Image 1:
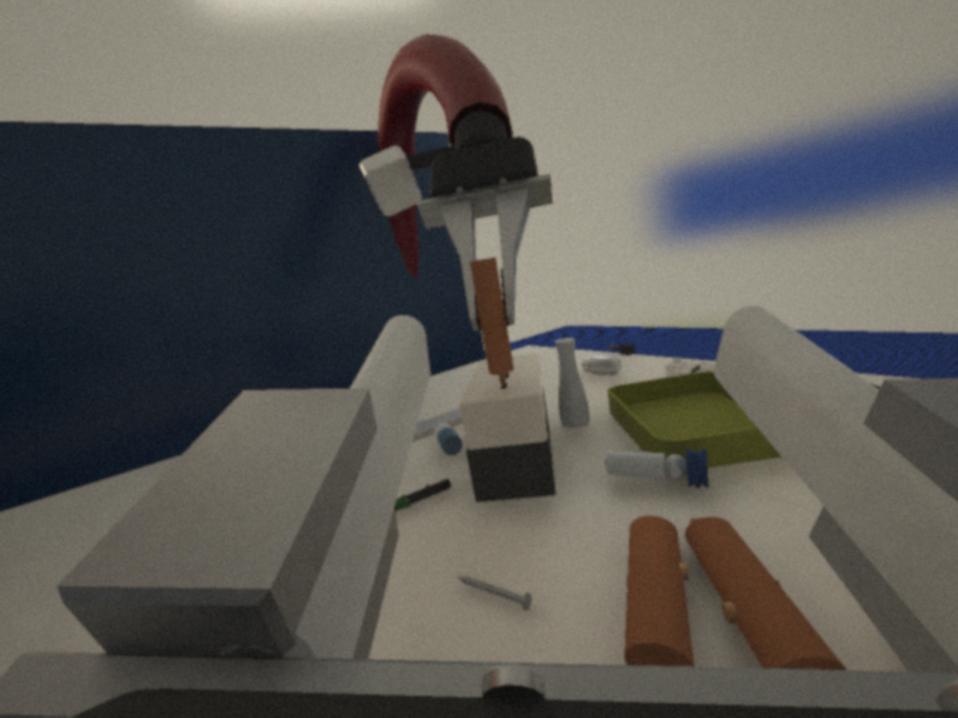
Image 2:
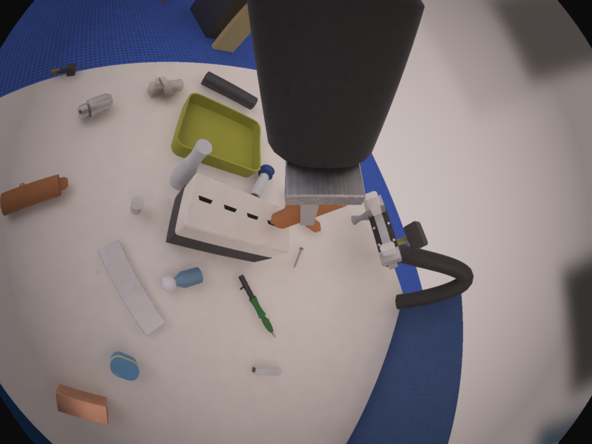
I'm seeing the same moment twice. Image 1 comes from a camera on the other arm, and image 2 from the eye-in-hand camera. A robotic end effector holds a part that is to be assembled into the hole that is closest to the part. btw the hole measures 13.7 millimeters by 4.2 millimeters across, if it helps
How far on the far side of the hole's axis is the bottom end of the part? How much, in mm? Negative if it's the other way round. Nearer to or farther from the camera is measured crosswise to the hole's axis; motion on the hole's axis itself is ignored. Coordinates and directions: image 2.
0.3

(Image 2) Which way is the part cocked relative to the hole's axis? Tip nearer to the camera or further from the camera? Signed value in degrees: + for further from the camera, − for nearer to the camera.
0

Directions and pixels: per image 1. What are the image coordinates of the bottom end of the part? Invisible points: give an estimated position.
(503, 384)

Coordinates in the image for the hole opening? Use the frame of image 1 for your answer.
(503, 385)

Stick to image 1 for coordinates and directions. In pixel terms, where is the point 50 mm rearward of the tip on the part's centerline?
(491, 310)

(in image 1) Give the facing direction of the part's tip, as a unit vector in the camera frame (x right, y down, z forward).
[0.17, 0.96, 0.21]

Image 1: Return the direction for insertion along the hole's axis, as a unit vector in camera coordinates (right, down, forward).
[0.17, 0.96, 0.21]

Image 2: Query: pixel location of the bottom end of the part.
(273, 223)

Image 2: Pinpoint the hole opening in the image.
(272, 223)

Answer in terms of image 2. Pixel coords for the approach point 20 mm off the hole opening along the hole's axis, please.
(285, 218)

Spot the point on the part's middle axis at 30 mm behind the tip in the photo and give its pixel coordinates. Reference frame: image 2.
(293, 214)

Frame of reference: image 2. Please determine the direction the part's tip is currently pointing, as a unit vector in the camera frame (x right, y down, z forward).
[-0.72, 0.26, 0.64]

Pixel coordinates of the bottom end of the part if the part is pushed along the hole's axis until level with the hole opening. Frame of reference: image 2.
(272, 223)

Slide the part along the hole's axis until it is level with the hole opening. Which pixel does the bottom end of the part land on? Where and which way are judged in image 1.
(504, 386)
